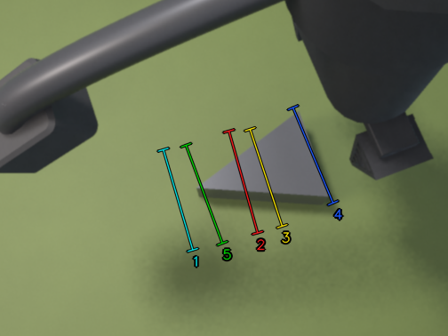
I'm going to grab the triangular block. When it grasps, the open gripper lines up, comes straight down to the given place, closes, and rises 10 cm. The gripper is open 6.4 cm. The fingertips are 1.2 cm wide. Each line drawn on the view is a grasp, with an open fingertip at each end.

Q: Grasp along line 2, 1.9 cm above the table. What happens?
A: It's held firmly, and lifts cleanly.
